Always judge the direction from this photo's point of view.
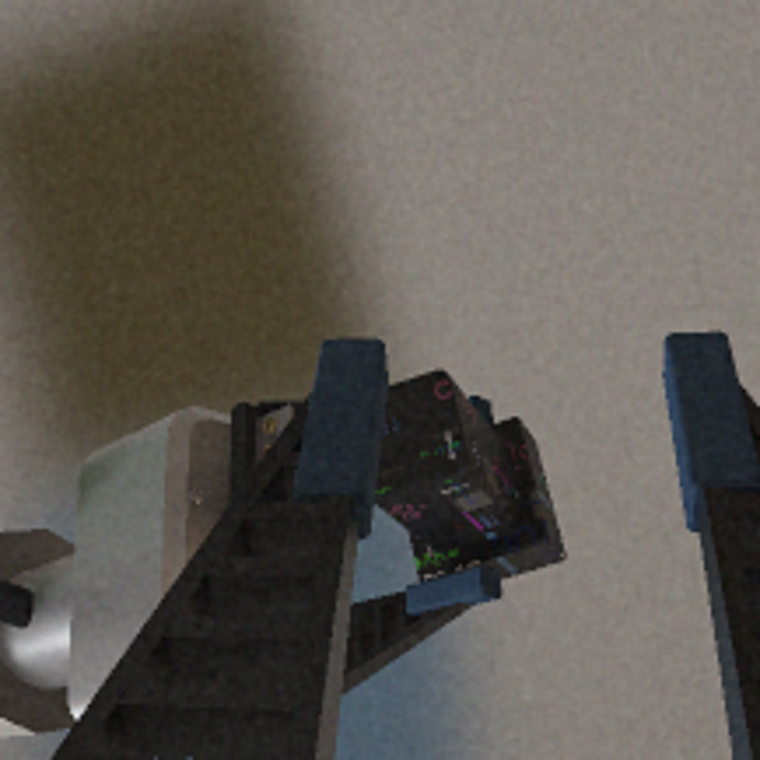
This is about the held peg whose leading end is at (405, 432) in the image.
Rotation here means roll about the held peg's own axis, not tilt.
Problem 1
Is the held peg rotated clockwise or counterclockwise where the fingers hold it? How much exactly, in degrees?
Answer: counterclockwise, 11°
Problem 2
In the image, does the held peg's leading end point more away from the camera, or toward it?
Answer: toward
